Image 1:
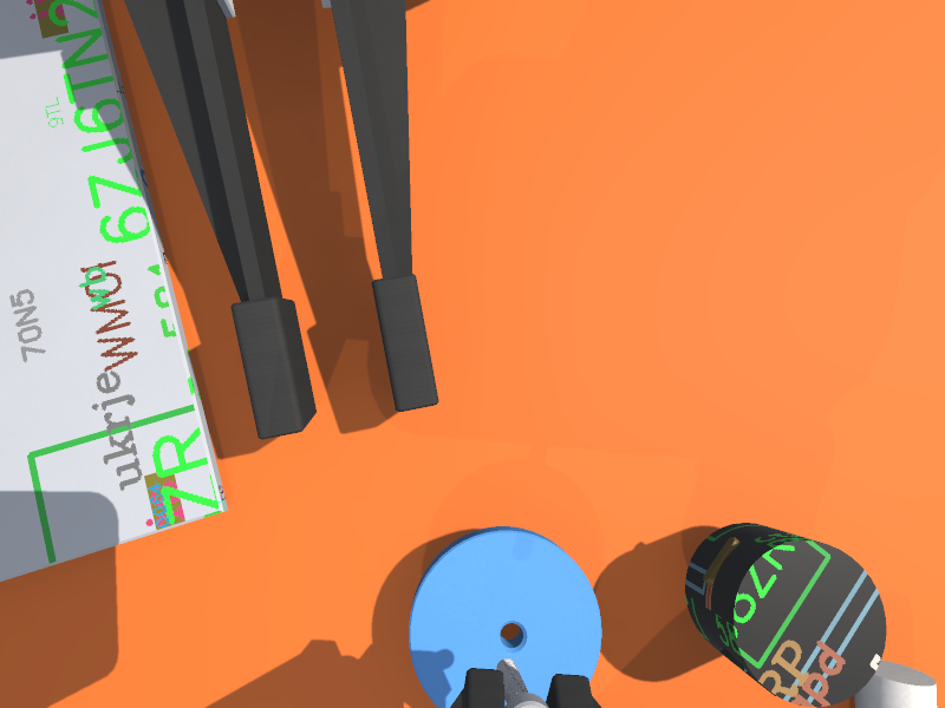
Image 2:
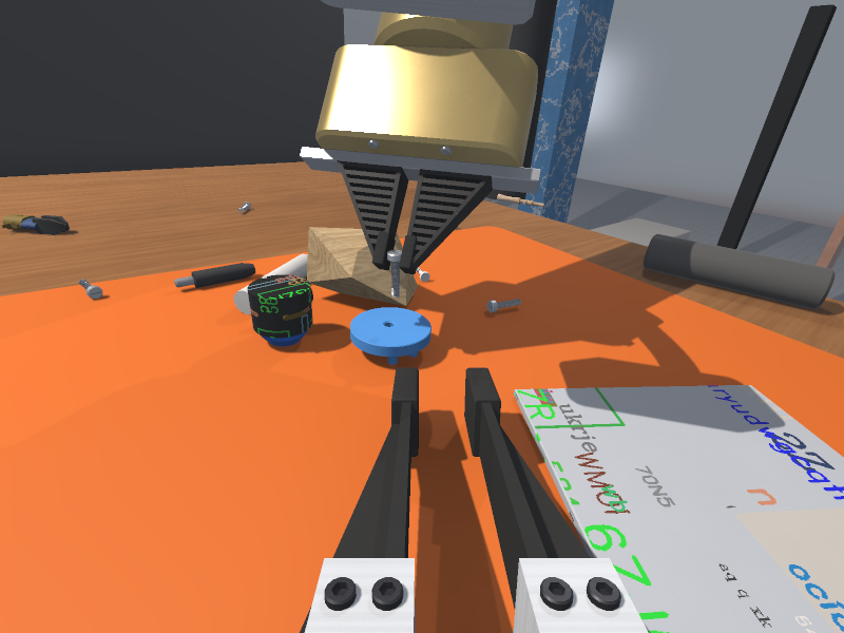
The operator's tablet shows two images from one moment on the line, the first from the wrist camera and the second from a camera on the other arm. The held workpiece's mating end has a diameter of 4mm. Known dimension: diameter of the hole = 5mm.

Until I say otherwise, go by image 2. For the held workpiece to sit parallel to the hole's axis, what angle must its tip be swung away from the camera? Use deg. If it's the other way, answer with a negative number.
-1.0

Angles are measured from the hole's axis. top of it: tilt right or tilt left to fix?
right

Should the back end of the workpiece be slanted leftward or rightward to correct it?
It should be slanted rightward.

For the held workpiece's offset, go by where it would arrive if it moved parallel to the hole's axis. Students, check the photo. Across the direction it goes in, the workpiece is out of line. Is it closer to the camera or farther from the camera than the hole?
Closer

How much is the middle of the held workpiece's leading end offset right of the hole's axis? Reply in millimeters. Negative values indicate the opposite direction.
3

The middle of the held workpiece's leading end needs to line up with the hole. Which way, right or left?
Left
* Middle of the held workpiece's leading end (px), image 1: [506, 669]
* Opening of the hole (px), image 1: [512, 636]
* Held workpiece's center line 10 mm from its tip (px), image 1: [515, 693]
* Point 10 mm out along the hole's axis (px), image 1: [518, 655]
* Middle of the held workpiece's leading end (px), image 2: [396, 296]
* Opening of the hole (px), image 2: [389, 323]
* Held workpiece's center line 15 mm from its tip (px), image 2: [395, 267]
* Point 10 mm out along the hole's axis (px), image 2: [389, 306]
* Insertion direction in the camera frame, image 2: [-0.05, 0.88, 0.47]
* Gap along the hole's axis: 16 mm
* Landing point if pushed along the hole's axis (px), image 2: [395, 324]
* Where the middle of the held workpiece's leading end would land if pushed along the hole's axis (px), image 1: [497, 637]

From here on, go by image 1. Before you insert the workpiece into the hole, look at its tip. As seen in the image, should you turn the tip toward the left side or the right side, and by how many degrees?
The right side, 2.5 degrees

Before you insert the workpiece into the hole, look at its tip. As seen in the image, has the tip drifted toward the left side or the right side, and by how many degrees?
The left side, 2.5 degrees
